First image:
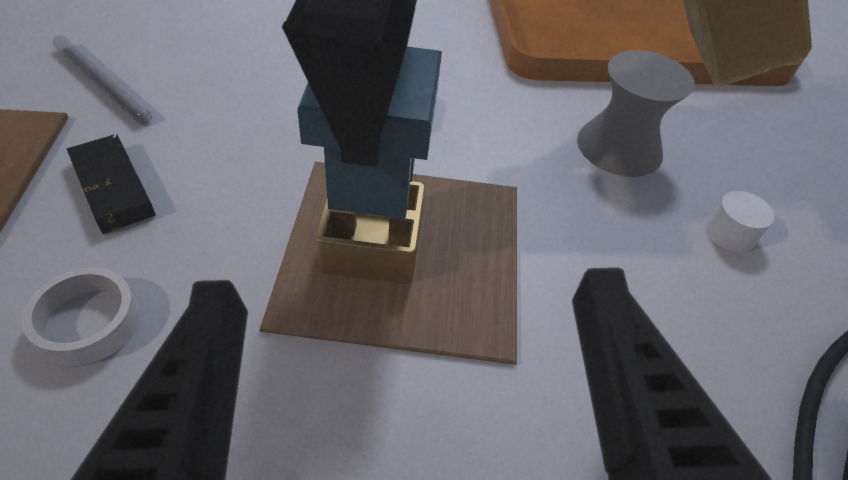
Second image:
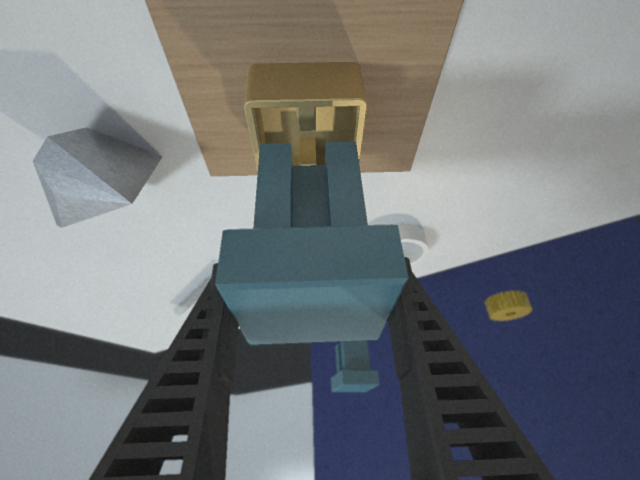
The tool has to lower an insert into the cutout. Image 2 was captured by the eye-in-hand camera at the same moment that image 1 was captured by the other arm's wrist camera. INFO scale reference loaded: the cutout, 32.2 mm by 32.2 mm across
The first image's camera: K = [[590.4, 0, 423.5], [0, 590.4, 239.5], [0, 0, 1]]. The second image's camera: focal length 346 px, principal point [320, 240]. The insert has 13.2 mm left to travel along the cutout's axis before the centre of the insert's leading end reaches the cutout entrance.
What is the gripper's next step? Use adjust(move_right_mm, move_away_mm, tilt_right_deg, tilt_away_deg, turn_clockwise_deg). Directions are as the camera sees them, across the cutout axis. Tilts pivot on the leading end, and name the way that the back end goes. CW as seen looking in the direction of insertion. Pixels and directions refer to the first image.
adjust(0.1, 0.3, 0, 0, 0)
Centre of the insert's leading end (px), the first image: [372, 186]
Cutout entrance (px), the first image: [372, 209]
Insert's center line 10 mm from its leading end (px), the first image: [373, 166]
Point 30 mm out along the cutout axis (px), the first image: [373, 152]
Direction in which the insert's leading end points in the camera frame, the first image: [-0.08, 0.64, 0.76]
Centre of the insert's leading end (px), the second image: [309, 176]
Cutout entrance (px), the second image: [307, 148]
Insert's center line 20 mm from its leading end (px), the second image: [310, 226]
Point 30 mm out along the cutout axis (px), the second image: [309, 217]
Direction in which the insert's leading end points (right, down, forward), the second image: [-0.04, -0.84, 0.55]
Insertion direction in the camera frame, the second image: [-0.04, -0.84, 0.55]
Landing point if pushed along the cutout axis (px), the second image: [308, 148]
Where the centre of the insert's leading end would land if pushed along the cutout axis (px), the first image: [372, 210]
